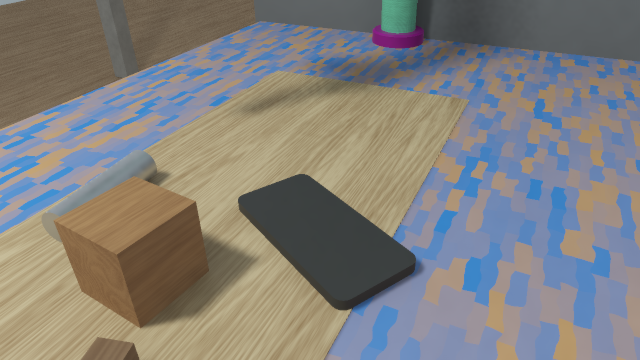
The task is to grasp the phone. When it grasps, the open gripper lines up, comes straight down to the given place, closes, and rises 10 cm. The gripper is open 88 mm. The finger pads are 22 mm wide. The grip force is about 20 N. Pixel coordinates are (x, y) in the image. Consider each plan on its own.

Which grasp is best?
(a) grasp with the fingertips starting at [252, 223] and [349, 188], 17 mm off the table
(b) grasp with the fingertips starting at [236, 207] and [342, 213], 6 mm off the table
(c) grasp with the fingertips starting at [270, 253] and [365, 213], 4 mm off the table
(c)

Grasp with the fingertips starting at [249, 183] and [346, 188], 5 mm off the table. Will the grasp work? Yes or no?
No

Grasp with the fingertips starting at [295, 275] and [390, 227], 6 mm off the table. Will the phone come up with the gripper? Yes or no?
Yes

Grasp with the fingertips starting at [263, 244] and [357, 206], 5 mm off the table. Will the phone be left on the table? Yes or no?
No

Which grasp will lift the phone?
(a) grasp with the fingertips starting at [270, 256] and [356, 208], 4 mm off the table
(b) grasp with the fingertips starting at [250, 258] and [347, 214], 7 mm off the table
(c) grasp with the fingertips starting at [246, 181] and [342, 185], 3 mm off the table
(a)

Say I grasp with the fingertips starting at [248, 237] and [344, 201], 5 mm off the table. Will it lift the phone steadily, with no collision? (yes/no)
yes

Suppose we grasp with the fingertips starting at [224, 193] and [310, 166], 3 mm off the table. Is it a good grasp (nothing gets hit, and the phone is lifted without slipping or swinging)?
No.
